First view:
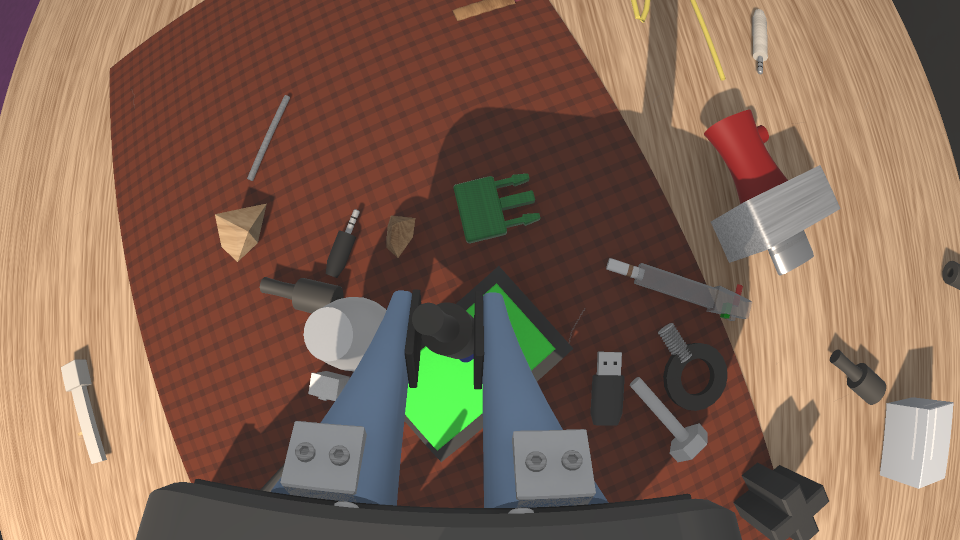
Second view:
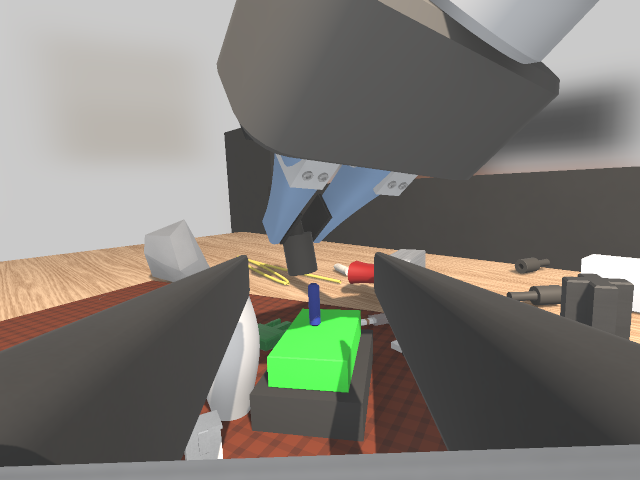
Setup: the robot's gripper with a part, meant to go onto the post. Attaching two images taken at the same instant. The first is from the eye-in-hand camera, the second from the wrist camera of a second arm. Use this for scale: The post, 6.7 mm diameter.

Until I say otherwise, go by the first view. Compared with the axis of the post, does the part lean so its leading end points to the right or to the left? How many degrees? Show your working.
Leading end at [458, 335]
30 mm back along its center line: [441, 326]
If it were straight, that would be at [448, 336]
The difference has a component of 7.4 px to the left
At about 3.16 px/mm, that's 7.4 / 3.16 = 2.3 mm
Its rear end leans asin(2.3 / 30) = 4° that way, so its leading end points to the right
Answer: 4 degrees right
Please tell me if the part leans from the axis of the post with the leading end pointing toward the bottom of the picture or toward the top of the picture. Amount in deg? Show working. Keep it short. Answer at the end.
Leading end at [458, 335]
30 mm back along its center line: [441, 326]
If it were straight, that would be at [448, 336]
The difference has a component of 10.7 px toward the top of the picture
At about 3.18 px/mm, that's 10.7 / 3.18 = 3.4 mm
Its rear end leans asin(3.4 / 30) = 7° that way, so its leading end points toward the bottom of the picture
Answer: 7 degrees down
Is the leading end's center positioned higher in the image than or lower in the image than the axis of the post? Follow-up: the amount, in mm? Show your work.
Leading end at [458, 335], post at [465, 354]
Gap along the axis ≈ 6.0 mm
Pushed straight on, it lands at [460, 335]
Its miss has a component of 18.6 px toward the top of the picture
Scale that way ≈ 2.56 px/mm
Offset = 18.6 / 2.56 = 7.3 mm
Answer: 7.3 mm higher
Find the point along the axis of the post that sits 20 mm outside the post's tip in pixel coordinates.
[459, 357]
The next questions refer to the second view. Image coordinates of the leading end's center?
[303, 272]
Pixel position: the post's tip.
[313, 283]
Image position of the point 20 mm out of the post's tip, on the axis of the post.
[311, 249]
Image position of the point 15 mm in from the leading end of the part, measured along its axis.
[298, 247]
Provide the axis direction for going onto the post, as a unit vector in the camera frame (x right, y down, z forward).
[0.04, 0.99, 0.14]
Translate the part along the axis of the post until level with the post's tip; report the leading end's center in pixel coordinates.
[303, 282]
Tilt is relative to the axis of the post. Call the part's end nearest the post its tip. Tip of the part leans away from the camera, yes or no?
No
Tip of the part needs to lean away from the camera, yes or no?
Yes
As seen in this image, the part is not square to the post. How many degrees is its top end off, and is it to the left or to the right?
7 degrees, to the left
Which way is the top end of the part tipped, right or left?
It's tipped left.
